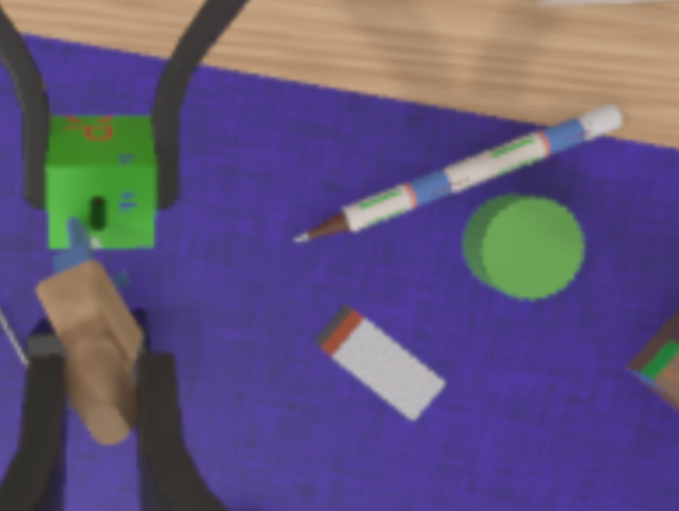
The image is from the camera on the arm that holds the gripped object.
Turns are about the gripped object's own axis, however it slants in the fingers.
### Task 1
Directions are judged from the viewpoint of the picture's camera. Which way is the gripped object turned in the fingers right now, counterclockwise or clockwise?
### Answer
Counterclockwise
